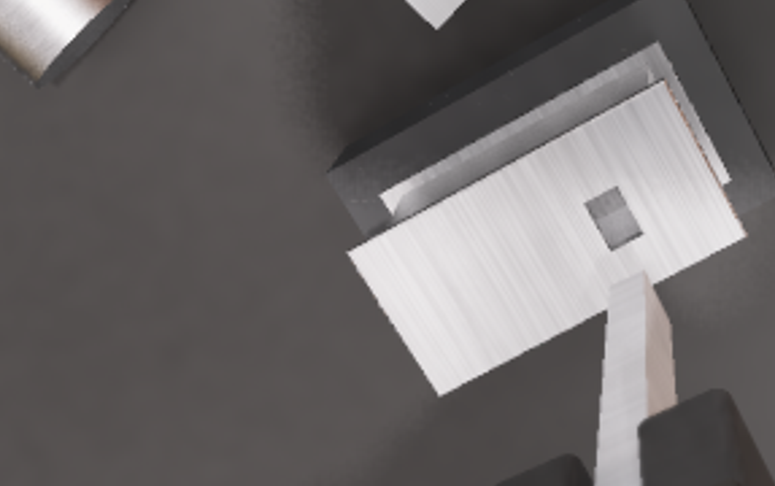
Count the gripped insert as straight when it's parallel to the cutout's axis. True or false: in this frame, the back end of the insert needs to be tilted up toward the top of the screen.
False
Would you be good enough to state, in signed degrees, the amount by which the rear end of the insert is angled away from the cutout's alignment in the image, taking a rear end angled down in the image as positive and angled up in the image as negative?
-4°
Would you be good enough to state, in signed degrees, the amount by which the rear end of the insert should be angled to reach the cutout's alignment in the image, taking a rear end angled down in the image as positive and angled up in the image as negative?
+4°
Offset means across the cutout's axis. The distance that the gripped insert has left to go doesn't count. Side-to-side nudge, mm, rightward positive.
-3.3 mm
